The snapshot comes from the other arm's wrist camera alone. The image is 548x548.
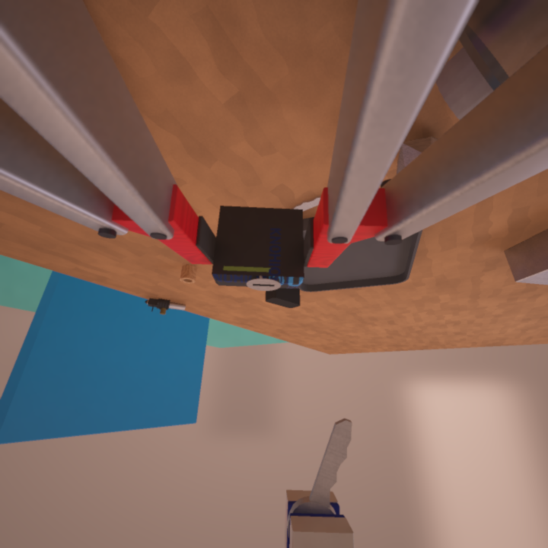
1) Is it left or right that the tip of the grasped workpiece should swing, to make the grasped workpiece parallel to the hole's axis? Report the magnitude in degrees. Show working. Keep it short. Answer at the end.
Tip at (348,420)
30 mm back along its center line: (323,492)
If it were straight, that would be at (355,515)
The difference has a component of 28.5 px left
At about 2.71 px/mm, that's 28.5 / 2.71 = 10.5 mm
Its tail end leans asin(10.5 / 30) = 20° that way, so its tip points right
Final answer: left, 20 degrees

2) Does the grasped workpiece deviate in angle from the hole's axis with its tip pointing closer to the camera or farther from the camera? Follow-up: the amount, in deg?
closer, 18 degrees

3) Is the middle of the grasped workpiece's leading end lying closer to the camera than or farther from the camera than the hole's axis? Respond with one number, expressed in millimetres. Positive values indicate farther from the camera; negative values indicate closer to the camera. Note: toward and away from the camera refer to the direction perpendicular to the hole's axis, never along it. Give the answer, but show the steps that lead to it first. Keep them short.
Tip at (348,420), hole at (263,285)
Gap along the axis ≈ 51.9 mm
Pushed straight in, it lands at (339,296)
Its miss has a component of 12.6 px farther from the camera
Scale that way ≈ 0.71 px/mm
Offset = 12.6 / 0.71 = 17.7 mm
Final answer: 17.7

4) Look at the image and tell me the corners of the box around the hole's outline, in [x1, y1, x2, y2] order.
[252, 283, 274, 286]

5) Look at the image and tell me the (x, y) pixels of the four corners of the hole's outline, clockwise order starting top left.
(252,283), (274,284), (274,286), (252,285)

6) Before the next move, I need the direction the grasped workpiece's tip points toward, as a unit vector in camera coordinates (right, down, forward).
[0.34, -0.94, 0.04]

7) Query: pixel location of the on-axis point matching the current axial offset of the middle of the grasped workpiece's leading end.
(257,422)

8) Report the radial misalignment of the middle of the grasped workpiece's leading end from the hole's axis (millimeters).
38.3 mm
